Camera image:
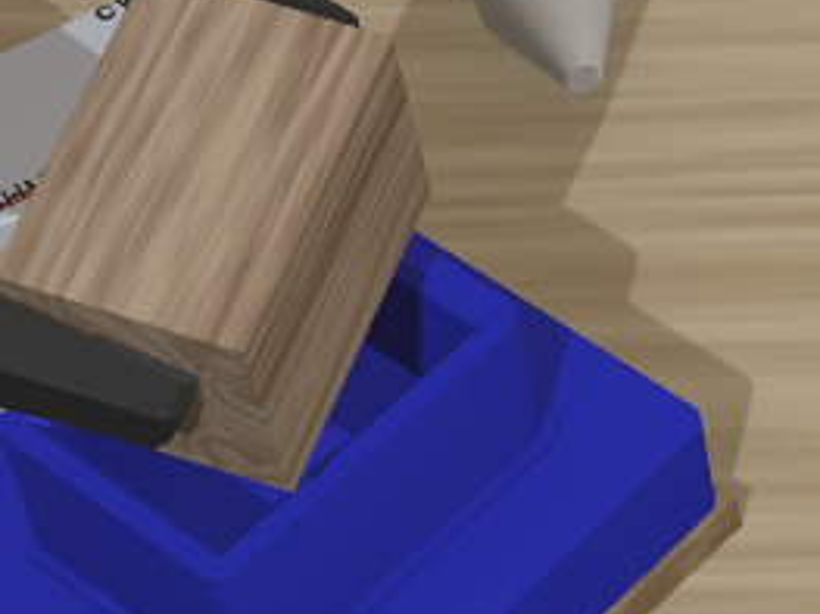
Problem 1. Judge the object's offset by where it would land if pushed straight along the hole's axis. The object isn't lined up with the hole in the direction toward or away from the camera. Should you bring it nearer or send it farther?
Farther
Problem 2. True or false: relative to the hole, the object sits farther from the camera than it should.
False
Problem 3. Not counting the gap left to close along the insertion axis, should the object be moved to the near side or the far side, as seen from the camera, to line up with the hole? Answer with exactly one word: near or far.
far
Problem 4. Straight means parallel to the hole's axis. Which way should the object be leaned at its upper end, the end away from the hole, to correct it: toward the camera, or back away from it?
Back away from it
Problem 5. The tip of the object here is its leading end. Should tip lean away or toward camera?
toward
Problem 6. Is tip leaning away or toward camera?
away
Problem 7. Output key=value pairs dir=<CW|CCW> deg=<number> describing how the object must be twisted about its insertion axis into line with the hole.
dir=CW deg=20.4
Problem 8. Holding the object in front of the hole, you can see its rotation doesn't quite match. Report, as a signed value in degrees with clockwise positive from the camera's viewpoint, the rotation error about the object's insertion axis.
-20.4 degrees
